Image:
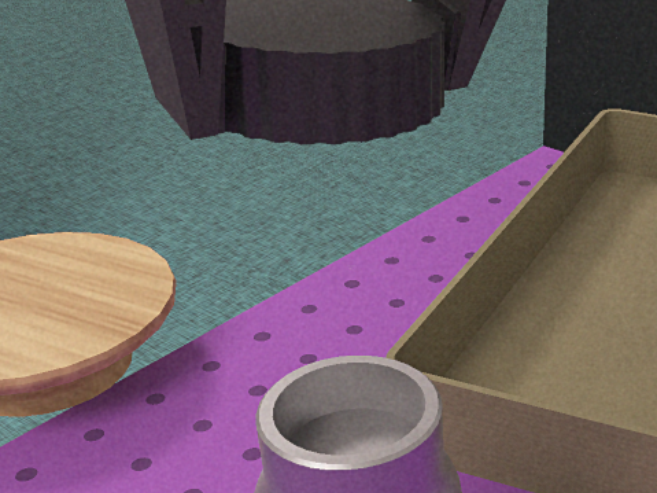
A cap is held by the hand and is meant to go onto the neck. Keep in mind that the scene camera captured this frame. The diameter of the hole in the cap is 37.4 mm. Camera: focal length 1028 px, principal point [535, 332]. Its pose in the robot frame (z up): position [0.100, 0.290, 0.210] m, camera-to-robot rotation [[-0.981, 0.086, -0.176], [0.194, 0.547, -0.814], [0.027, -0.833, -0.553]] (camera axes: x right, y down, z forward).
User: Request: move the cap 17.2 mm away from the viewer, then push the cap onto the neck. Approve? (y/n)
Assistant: No. That move goes the wrong way. Tilt the cap's back end 2.1° to the left and 2.6° toward the viewer, pivoting on its leading end. Move the cap 17.2 mm toward the viewer. Then push it straight on.
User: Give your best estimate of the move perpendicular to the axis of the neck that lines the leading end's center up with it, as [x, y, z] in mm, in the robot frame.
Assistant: [0.0, 17.2, 0.0]
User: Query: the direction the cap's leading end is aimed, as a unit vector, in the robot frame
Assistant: [0.04, 0.05, -1.00]
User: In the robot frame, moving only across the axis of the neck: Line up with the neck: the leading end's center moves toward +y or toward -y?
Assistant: +y
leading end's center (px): [322, 101]
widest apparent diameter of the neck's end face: 179 px
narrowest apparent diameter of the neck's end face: 107 px
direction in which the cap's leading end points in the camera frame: [-0.05, 0.86, 0.51]
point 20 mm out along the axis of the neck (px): [341, 319]
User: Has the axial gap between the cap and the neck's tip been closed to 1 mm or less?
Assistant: no
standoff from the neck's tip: 55.2 mm
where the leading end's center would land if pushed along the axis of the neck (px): [345, 355]
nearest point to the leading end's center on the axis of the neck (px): [325, 139]
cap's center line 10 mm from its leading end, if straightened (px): [317, 46]
